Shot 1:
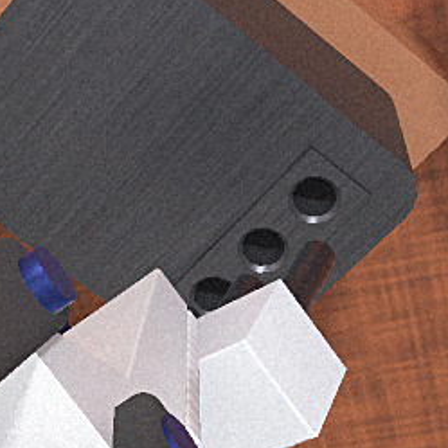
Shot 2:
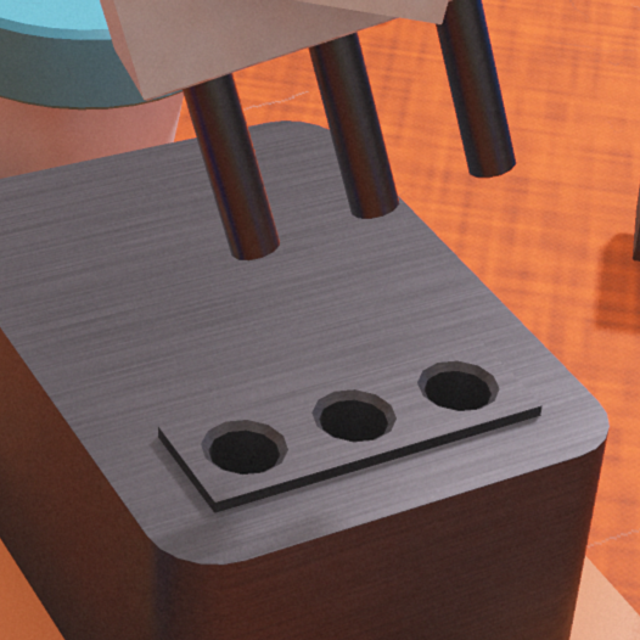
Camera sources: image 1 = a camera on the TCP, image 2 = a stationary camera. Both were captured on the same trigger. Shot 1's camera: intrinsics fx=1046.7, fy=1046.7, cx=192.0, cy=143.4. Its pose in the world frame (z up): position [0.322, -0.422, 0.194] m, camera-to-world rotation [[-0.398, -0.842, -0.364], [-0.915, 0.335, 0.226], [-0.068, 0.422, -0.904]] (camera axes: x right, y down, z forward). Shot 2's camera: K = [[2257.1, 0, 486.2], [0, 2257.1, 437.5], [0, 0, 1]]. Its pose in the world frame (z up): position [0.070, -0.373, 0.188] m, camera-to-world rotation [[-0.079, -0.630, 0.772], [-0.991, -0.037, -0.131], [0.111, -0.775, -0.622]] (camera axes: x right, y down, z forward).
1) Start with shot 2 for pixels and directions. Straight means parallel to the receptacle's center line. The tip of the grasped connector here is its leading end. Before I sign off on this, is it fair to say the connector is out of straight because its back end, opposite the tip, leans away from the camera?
Yes

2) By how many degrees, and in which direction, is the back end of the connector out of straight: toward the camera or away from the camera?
5°, away from the camera
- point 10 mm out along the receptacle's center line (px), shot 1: (262, 284)
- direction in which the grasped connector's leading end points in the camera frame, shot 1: [0.38, -0.41, 0.83]
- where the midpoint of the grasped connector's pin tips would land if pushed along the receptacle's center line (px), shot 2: (358, 377)

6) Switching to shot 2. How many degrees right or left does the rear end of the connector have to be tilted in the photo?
18° right.

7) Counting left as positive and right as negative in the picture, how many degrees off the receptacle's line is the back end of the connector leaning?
18°
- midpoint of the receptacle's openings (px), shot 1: (263, 250)
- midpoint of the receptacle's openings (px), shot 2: (354, 415)
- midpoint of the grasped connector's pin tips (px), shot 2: (375, 206)

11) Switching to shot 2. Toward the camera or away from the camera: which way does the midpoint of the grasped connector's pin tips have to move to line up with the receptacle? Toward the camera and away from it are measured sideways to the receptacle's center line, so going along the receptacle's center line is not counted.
toward

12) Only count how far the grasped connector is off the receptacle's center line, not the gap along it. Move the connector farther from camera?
No
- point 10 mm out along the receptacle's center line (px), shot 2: (362, 333)
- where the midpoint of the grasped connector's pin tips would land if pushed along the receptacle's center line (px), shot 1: (252, 216)
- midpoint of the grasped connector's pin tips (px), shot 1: (249, 288)
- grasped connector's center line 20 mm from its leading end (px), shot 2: (326, 12)

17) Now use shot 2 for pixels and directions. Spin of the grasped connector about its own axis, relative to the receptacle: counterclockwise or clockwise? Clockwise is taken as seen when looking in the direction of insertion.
clockwise

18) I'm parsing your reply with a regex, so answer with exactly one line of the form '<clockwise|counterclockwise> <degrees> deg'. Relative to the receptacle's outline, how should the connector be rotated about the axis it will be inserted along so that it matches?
counterclockwise 12 deg

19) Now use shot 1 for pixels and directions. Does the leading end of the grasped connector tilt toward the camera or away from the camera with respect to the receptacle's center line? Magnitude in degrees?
toward, 1°

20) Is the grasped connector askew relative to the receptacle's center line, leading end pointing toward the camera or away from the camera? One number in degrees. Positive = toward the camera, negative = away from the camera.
1
